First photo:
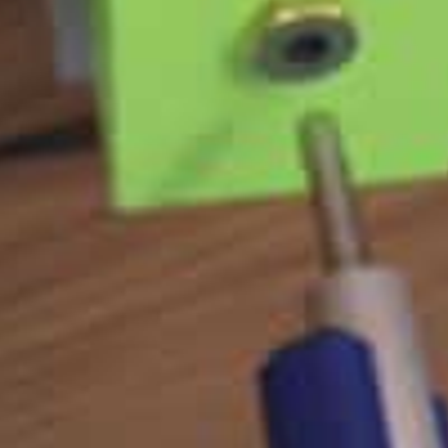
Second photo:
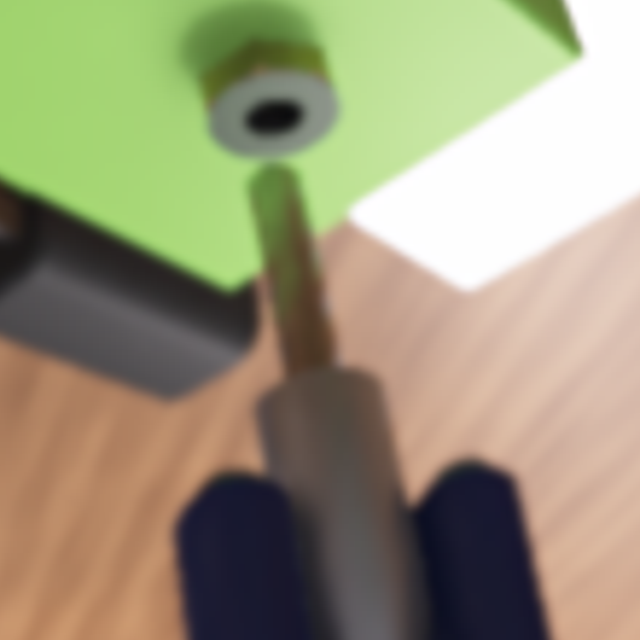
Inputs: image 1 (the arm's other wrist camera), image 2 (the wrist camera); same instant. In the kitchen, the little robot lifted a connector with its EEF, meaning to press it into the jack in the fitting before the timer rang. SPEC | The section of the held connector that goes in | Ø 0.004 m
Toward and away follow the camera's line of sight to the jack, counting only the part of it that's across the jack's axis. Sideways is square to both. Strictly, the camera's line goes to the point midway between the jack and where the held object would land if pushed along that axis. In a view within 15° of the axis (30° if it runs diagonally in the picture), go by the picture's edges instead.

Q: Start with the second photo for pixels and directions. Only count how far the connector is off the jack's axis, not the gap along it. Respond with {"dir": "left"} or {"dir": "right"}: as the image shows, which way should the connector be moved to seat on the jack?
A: {"dir": "right"}

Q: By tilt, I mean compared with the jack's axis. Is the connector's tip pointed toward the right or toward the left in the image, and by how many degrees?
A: Toward the left, 2°

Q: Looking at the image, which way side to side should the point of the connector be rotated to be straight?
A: Right

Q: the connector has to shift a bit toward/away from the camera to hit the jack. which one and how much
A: away, 1.8 mm

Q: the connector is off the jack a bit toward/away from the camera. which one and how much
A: toward, 1.8 mm

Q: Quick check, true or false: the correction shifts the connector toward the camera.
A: False
